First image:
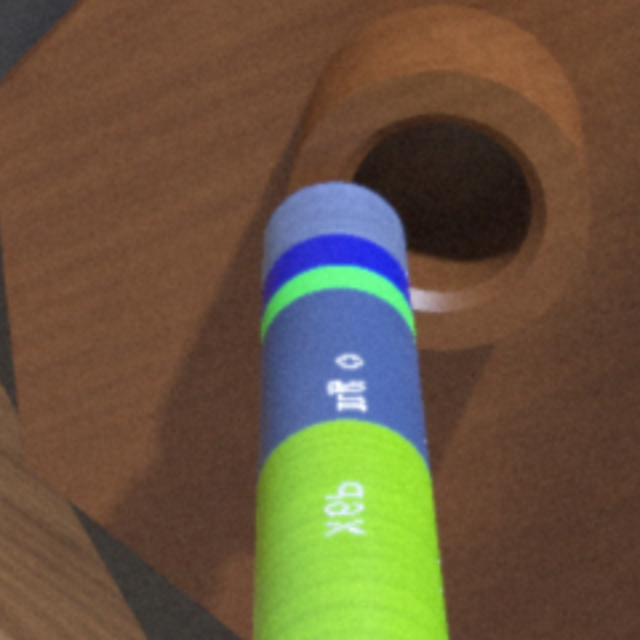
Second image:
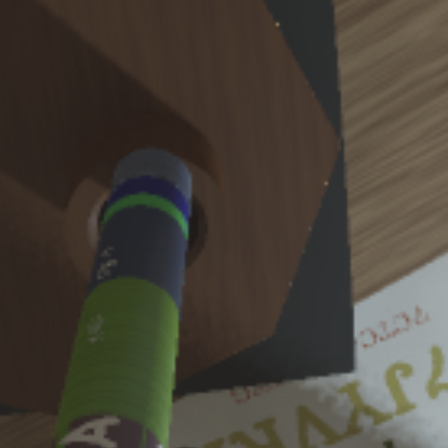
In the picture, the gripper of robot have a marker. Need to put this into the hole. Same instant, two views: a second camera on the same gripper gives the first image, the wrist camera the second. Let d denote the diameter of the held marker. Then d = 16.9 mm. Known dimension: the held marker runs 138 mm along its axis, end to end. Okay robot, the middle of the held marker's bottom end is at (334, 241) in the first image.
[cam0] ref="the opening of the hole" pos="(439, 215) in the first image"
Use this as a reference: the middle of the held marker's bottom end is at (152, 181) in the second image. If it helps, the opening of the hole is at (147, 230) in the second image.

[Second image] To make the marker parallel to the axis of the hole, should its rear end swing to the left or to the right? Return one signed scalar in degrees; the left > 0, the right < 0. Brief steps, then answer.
Leading end at (152, 181)
50 mm back along its center line: (131, 313)
If it were straight, that would be at (159, 297)
The difference has a component of 29.6 px to the left
At about 5.76 px/mm, that's 29.6 / 5.76 = 5.1 mm
Its rear end leans asin(5.1 / 50) = 6° that way, so its leading end points to the right
=> -6
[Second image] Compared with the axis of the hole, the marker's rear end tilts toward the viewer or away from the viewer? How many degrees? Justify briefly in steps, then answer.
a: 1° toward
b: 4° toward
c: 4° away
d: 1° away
If it were straight, the marker would be seen about 24° from end-on
It's seen about 28° from end-on
Its rear end leans 28 - 24 = 4° away from the viewer, so its leading end points toward the viewer
=> c
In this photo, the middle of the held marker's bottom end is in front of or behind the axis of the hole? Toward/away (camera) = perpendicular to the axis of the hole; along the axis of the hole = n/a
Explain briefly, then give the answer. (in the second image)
The second image: leading end at (152, 181), hole at (147, 230)
The first image: leading end at (334, 241), hole at (439, 215)
Let g be the gap along the axis, d the offset away from the second image's camera, and s the offset to the right in the second image
s ≈ 1.6 mm
In the second image it looks -10.2 mm out along the axis: 0.44 g + 0.9 d - 0.01 s = -10.2
In the first image it looks 4.0 mm out along the axis: 0.39 g - 0.33 d - 0.86 s = 4.0
Solving: g = 3.0 mm, d = -12.8 mm
=> in front
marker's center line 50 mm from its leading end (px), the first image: (344, 483)
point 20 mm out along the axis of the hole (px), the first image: (434, 284)
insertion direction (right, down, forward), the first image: [-0.01, -0.41, 0.91]
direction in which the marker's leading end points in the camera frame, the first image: [-0.11, -0.48, 0.87]
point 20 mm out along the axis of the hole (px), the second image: (150, 272)
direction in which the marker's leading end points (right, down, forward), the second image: [0.06, -0.45, 0.89]
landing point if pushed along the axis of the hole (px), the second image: (152, 176)
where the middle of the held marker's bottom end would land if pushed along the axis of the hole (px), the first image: (335, 232)
